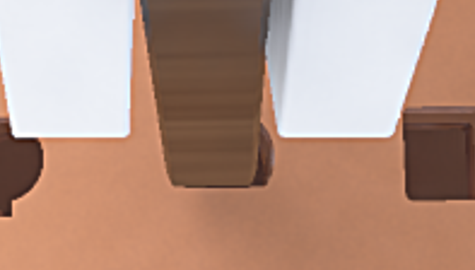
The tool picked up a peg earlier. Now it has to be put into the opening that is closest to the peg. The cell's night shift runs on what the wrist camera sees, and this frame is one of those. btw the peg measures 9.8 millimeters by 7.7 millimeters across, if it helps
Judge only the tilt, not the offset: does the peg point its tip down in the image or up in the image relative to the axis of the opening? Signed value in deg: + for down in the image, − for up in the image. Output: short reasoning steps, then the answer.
Tip at (210, 160)
50 mm back along its center line: (205, 18)
If it were straight, that would be at (226, 94)
The difference has a component of 76.7 px up in the image
At about 12.66 px/mm, that's 76.7 / 12.66 = 6.1 mm
Its upper end leans asin(6.1 / 50) = 7° that way, so its tip points down in the image
Final answer: 7

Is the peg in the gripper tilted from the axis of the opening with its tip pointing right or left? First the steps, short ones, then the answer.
Tip at (210, 160)
50 mm back along its center line: (205, 18)
If it were straight, that would be at (226, 94)
The difference has a component of 19.2 px left
At about 12.88 px/mm, that's 19.2 / 12.88 = 1.5 mm
Its upper end leans asin(1.5 / 50) = 2° that way, so its tip points right
Final answer: Right

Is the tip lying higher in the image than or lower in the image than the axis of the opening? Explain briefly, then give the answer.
Tip at (210, 160), opening at (224, 156)
Gap along the axis ≈ 7.4 mm
Pushed straight in, it lands at (209, 167)
Its miss has a component of 10.7 px down in the image
Scale that way ≈ 8.96 px/mm
Offset = 10.7 / 8.96 = 1.2 mm
Final answer: Lower

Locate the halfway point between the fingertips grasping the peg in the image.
(195, 57)

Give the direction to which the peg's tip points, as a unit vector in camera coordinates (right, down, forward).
[0.09, 0.29, 0.95]

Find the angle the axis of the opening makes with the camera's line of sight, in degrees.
6°

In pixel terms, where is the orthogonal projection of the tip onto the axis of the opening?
(226, 149)
